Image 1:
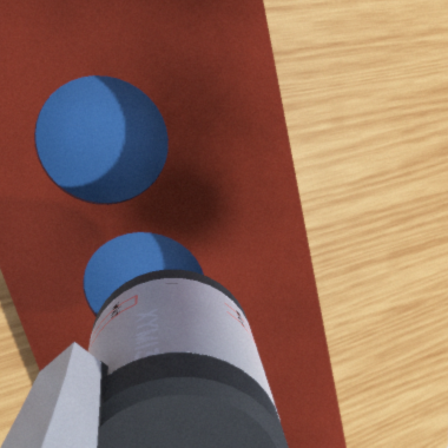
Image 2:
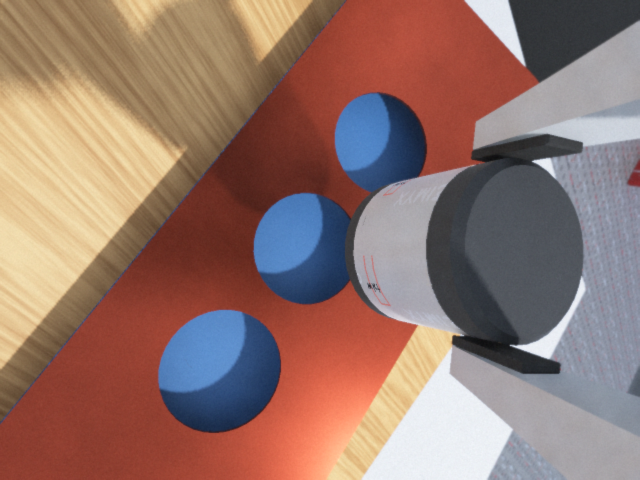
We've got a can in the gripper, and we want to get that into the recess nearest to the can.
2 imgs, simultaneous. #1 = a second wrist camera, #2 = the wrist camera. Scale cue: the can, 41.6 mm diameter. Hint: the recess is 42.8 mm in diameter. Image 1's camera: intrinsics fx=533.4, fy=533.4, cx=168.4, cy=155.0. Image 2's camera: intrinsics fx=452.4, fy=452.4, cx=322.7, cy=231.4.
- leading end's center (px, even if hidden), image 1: [170, 338]
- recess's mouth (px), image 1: [144, 288]
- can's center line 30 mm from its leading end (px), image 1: [175, 418]
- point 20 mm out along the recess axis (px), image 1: [138, 323]
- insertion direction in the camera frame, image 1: [0.05, -0.31, 0.95]
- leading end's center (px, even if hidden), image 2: [399, 250]
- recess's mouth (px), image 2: [308, 248]
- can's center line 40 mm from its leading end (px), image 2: [504, 250]
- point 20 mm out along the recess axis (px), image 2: [327, 247]
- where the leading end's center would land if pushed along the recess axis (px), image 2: [346, 251]
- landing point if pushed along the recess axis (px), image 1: [175, 260]
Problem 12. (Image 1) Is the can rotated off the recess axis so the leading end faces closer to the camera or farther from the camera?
farther
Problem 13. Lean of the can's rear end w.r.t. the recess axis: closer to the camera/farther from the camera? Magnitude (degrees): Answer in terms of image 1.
closer, 5 degrees
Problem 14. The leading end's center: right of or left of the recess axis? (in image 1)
right
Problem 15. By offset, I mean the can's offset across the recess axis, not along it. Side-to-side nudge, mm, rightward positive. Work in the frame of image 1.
-9.6 mm
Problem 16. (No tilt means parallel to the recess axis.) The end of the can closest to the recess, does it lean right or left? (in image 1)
It leans left.
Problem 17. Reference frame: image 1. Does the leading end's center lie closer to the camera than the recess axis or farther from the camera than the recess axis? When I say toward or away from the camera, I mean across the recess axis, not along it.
closer
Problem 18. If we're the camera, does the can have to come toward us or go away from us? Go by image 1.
away from us
